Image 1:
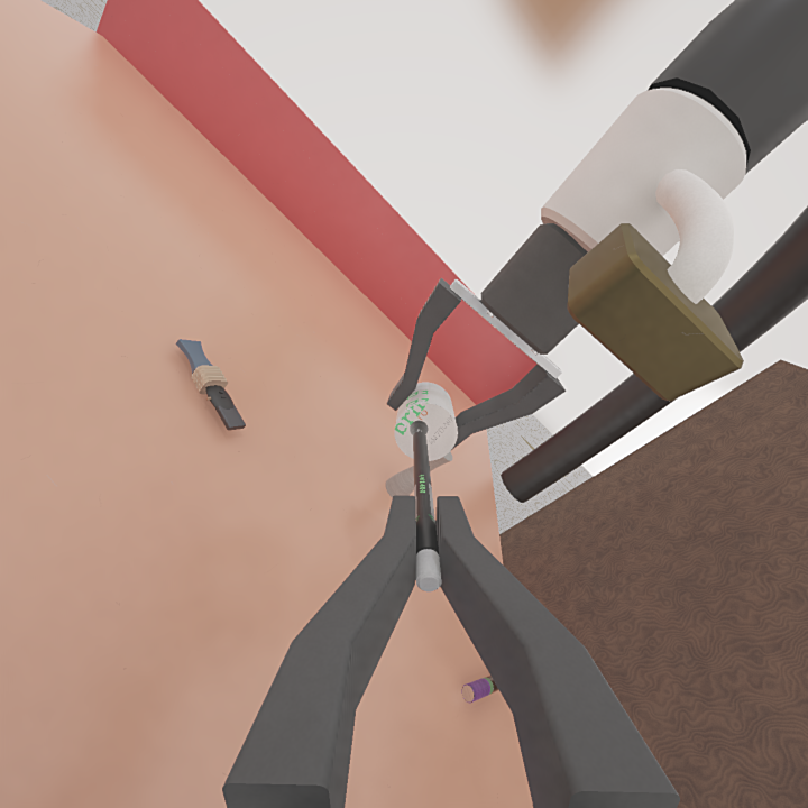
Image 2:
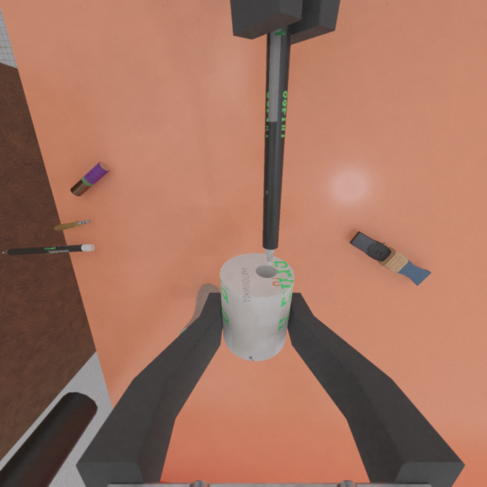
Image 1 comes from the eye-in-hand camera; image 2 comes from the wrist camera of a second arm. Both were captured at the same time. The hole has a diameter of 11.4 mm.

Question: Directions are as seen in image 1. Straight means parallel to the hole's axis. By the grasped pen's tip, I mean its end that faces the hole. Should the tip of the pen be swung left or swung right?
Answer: It should be swung right.
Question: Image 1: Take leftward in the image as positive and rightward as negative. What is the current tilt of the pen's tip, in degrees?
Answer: 2°
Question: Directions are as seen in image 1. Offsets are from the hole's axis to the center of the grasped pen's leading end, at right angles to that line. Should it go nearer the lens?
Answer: No
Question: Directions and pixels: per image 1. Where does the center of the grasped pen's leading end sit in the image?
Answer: [419, 429]
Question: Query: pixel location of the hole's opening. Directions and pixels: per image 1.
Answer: [418, 429]
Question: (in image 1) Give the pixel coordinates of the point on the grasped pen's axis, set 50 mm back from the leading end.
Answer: [421, 471]
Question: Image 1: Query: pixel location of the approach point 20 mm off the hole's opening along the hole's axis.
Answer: [418, 443]
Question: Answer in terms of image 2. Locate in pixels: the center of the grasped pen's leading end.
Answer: [269, 265]
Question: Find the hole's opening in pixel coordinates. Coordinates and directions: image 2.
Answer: [266, 271]
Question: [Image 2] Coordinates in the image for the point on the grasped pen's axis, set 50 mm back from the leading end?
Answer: [273, 162]
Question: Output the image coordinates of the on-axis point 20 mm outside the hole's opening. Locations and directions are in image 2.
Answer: [268, 237]
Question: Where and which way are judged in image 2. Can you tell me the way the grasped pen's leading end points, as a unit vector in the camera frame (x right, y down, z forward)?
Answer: [0.02, 0.87, 0.50]
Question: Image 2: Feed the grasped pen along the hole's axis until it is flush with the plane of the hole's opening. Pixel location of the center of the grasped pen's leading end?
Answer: [268, 273]
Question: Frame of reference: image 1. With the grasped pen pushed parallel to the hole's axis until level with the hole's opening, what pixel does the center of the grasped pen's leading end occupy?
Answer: [419, 425]
